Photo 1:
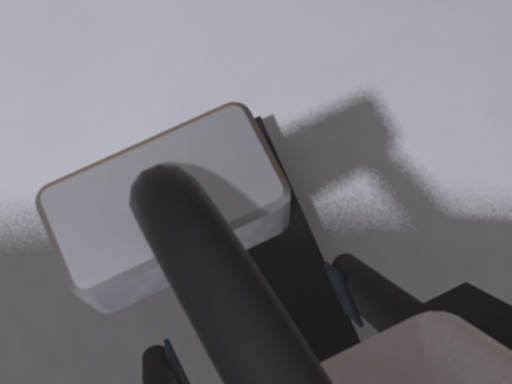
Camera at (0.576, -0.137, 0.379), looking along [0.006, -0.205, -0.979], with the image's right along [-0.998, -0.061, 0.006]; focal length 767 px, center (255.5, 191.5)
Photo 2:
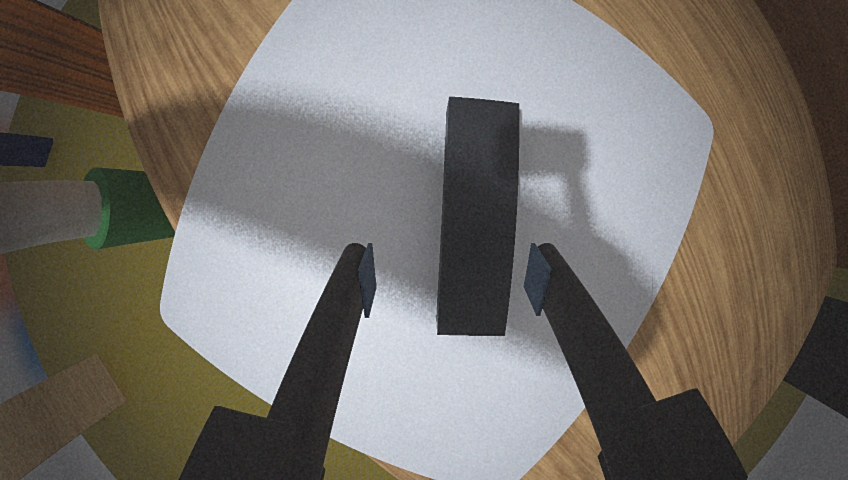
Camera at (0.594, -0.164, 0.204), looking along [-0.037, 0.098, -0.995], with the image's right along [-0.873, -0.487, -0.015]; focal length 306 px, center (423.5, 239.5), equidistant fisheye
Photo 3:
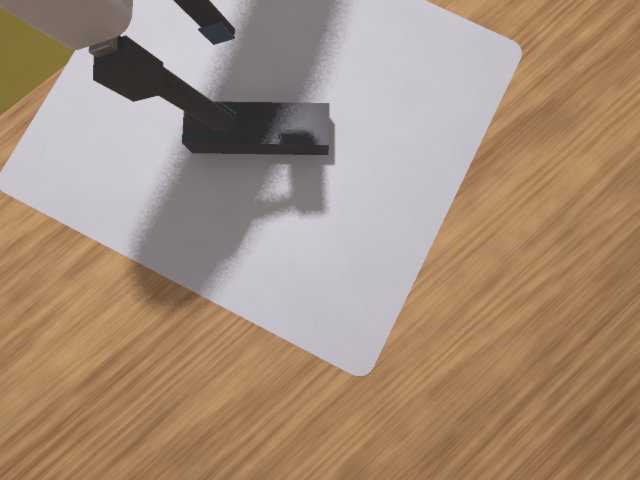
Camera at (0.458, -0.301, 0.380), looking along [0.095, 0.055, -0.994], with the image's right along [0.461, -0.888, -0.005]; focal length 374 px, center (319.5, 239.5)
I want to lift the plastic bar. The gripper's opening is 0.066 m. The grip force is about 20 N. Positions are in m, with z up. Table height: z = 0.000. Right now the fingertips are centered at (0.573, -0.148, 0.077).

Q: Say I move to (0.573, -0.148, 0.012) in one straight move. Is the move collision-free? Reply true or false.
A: false

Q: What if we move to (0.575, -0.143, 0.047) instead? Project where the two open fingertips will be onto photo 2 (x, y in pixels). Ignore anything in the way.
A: (377, 260) and (502, 260)

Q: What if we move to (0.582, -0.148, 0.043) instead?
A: (371, 246) and (494, 246)

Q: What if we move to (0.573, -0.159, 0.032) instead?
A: (397, 234) and (512, 234)

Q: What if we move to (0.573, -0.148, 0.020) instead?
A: (390, 248) and (498, 248)

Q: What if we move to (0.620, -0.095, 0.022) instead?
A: (292, 284) and (391, 287)

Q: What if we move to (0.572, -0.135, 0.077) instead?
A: (363, 292) and (513, 292)

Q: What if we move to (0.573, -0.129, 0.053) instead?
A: (366, 287) and (494, 287)
